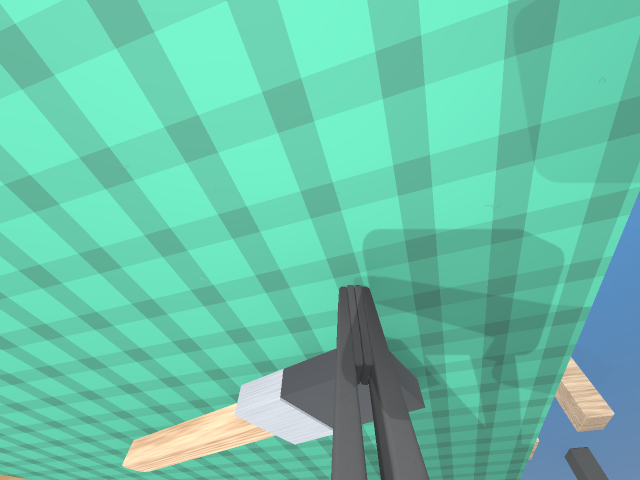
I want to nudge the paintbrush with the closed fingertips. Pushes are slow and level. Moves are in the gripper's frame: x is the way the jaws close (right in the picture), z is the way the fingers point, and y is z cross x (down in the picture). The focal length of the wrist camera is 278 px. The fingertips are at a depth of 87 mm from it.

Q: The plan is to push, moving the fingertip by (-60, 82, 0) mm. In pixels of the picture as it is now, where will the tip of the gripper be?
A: (218, 408)

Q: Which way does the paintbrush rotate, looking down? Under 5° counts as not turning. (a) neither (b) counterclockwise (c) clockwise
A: a
